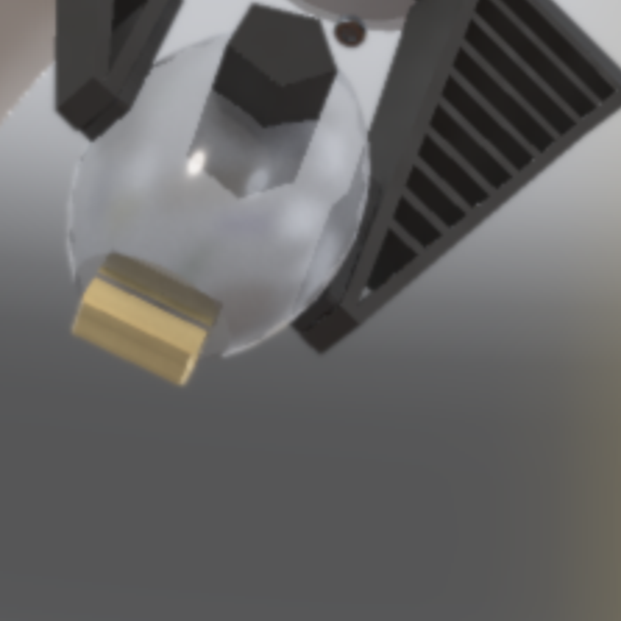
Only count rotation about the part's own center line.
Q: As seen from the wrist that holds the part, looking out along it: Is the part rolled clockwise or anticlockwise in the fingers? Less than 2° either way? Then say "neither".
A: clockwise

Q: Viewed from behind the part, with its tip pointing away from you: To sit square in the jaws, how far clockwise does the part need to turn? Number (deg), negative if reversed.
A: -25

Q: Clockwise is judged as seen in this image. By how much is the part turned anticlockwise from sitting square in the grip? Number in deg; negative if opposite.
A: 25
